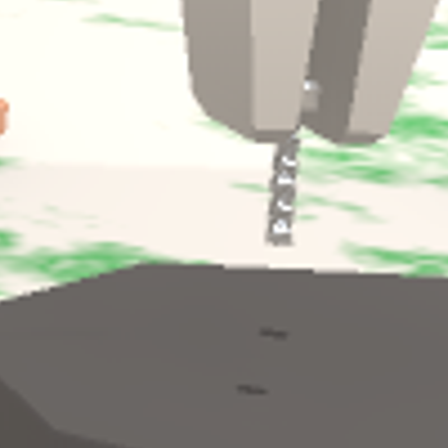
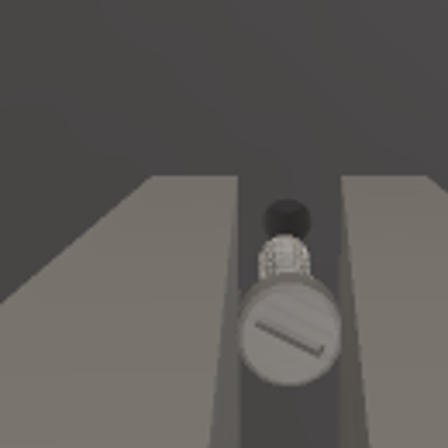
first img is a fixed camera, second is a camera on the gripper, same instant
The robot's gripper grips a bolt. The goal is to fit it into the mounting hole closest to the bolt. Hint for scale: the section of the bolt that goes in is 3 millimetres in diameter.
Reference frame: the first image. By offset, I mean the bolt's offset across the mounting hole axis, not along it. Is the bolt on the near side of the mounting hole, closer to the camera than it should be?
No

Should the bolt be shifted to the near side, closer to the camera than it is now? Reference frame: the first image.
Yes

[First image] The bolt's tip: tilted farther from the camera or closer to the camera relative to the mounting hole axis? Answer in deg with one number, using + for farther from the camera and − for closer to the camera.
-7

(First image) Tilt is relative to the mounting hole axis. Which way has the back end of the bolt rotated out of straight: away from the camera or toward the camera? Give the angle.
Away from the camera, 7°

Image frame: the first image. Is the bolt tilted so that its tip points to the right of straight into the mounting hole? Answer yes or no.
yes

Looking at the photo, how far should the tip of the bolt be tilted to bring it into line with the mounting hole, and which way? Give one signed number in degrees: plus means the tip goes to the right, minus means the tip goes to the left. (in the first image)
-2°
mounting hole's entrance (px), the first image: (273, 333)
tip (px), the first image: (278, 244)
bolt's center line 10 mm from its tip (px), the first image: (286, 146)
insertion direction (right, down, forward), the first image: [-0.12, 0.98, 0.16]
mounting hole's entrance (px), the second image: (287, 222)
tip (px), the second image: (284, 257)
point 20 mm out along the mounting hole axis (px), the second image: (286, 350)
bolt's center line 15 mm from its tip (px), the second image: (289, 327)
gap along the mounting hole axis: 9 mm
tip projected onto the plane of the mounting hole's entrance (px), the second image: (284, 205)
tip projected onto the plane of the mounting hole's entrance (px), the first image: (267, 330)

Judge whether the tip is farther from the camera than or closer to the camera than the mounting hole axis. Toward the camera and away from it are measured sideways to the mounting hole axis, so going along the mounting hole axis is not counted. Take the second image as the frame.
closer

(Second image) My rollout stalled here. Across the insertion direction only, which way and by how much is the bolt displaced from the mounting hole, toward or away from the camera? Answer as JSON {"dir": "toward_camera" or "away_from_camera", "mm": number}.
{"dir": "toward_camera", "mm": 1}
